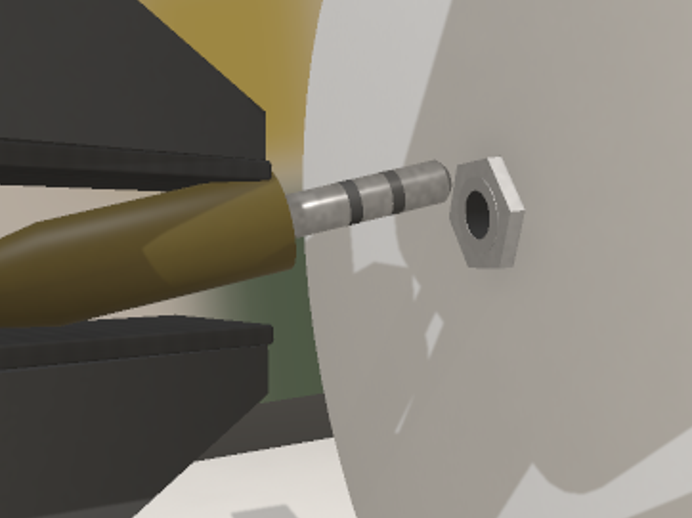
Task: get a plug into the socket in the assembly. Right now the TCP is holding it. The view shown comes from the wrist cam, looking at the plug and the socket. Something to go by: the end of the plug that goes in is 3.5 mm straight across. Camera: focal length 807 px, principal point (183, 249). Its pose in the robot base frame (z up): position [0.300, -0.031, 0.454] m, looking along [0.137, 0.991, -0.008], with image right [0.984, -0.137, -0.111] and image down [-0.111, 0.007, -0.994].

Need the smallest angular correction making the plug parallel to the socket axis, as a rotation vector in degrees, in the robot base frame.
[0, 7, 0]
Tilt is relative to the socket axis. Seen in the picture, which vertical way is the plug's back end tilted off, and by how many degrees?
Down, 7°
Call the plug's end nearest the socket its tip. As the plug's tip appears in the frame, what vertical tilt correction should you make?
Tip tilted down
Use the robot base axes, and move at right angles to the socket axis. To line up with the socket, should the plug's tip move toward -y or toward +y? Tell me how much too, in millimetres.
0.1 mm +y
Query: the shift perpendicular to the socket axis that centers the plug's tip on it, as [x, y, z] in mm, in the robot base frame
[0.0, 0.1, -3.1]
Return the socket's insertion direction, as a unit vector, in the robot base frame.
[1.00, 0.00, 0.00]
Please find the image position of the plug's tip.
(443, 179)
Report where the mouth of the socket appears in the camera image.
(477, 215)
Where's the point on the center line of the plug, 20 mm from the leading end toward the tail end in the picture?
(203, 237)
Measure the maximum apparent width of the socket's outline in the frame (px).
49
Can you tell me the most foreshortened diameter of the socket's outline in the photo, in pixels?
24
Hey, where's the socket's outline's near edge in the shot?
(490, 214)
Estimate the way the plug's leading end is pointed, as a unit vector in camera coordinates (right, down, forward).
[0.96, -0.23, 0.13]
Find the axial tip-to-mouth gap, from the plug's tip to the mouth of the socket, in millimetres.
2.6
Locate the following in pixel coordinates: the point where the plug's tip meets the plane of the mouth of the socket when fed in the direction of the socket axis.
(473, 176)
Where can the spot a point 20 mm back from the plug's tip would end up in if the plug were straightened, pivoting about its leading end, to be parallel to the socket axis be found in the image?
(198, 205)
